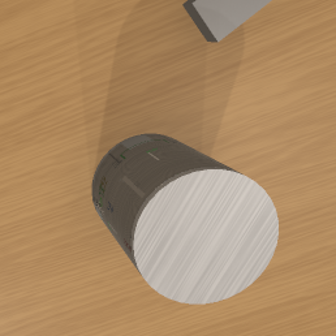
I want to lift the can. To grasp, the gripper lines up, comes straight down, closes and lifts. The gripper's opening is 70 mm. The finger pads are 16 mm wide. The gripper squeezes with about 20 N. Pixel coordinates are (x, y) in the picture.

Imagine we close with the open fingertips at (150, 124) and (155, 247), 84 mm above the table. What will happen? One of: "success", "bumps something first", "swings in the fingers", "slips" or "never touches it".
bumps something first
